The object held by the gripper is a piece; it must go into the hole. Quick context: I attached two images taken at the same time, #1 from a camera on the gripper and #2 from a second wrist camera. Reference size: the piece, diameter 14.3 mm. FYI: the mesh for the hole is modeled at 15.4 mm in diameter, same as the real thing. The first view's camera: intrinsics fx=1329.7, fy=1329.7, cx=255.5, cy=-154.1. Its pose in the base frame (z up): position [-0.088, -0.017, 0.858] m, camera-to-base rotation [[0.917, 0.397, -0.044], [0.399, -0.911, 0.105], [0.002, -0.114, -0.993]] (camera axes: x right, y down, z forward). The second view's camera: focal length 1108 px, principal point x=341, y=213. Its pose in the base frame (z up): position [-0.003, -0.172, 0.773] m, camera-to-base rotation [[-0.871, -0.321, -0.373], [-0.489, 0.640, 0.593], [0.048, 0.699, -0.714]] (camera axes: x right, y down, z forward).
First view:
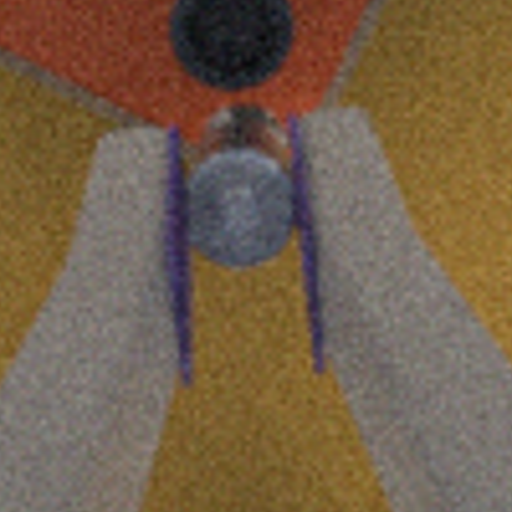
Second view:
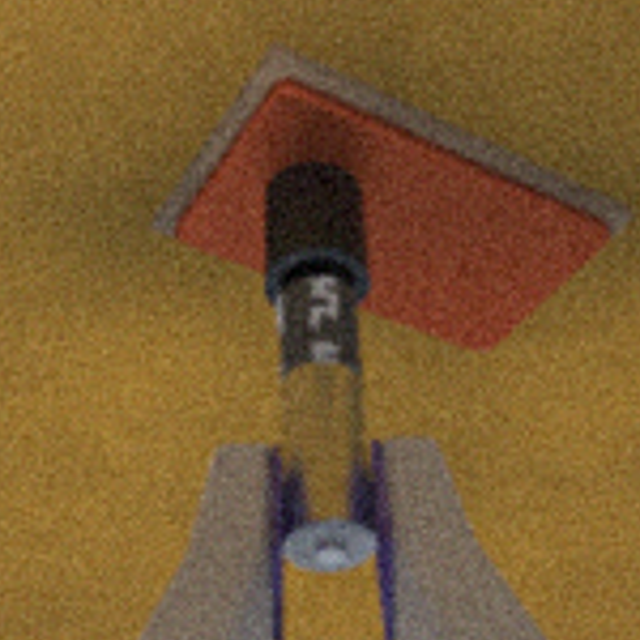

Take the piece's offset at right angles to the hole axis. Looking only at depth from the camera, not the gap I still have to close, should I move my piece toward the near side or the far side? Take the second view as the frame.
Toward the far side.
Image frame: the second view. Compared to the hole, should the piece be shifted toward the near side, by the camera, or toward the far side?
Toward the far side, 19 mm.
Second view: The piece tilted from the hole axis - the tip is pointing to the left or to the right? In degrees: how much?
0°
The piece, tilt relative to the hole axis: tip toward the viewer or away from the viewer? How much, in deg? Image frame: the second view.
2° away
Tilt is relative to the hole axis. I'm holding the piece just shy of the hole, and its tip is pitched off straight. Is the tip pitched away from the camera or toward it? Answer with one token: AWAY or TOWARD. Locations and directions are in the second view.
AWAY
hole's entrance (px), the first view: x=231, y=27
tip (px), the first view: x=244, y=148
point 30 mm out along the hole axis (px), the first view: x=228, y=31
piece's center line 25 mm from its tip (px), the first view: x=242, y=175
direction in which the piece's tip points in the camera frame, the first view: [0.00, 0.08, 1.00]
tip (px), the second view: x=317, y=302
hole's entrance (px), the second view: x=317, y=286
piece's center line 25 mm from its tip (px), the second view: x=323, y=413
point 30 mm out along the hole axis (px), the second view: x=322, y=404
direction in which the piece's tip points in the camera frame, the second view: [-0.06, -0.67, 0.74]
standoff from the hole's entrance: 21 mm
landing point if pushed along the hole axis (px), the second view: x=313, y=221
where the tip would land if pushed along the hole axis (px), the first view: x=244, y=135
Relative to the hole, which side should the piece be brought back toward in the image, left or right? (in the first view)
Left
